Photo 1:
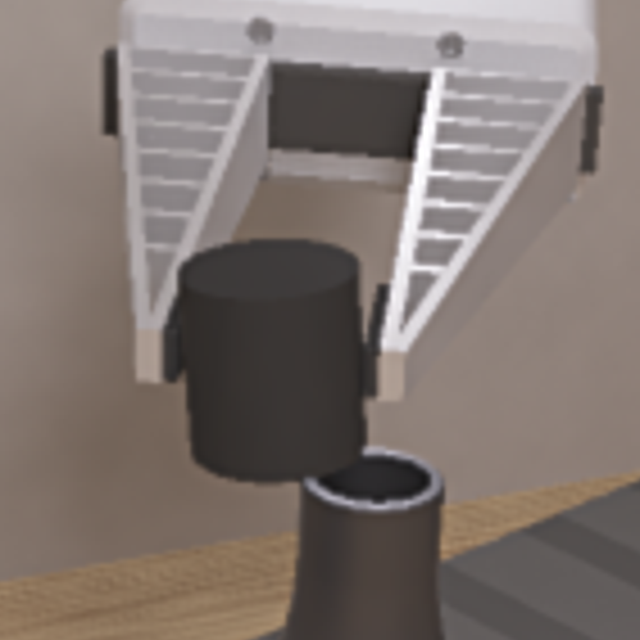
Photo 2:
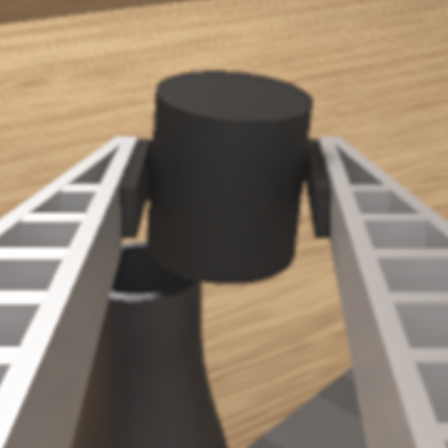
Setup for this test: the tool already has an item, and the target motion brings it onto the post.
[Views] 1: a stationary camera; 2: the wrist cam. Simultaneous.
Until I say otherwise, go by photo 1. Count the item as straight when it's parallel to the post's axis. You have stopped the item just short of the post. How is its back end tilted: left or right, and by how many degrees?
Left, 5°
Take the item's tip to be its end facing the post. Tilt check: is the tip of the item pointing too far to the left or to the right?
right
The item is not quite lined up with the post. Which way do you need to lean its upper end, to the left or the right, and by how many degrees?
To the right, 5°
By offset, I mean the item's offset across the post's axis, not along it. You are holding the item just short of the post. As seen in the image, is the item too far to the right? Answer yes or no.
No
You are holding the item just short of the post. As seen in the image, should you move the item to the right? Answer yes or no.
Yes
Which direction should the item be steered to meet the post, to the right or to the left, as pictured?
It should be steered to the right.
